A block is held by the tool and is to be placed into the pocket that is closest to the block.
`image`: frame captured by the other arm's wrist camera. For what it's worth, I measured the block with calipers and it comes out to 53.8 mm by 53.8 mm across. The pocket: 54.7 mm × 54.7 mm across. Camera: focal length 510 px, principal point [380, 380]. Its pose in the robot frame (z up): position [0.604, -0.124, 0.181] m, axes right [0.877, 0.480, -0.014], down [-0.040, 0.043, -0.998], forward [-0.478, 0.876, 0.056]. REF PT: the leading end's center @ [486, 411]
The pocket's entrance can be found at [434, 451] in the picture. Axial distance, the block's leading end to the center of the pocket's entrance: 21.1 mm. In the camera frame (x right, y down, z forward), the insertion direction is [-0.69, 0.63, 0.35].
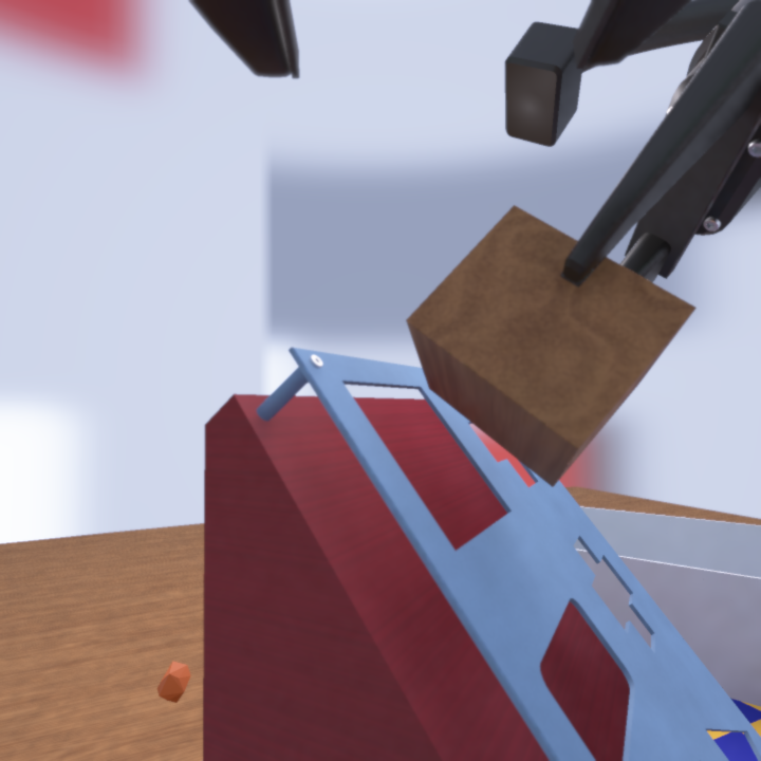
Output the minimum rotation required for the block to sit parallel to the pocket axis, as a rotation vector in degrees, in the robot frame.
[15, 14, -20]
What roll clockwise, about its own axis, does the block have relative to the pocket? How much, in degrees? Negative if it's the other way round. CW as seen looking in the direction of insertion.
2
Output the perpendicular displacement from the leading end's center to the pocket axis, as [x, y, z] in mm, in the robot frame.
[-0.3, 1.1, 0.4]
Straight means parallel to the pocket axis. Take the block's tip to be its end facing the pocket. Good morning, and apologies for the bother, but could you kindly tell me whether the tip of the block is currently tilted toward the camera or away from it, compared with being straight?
Toward
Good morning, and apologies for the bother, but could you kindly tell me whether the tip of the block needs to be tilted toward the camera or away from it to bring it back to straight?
Away
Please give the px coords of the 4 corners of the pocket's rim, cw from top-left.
[341, 380], [420, 386], [511, 511], [455, 551]
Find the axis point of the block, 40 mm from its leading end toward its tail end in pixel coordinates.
[570, 315]
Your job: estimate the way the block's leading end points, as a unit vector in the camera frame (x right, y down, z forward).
[-0.67, 0.73, -0.13]
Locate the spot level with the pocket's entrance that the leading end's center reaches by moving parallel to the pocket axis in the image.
[434, 453]
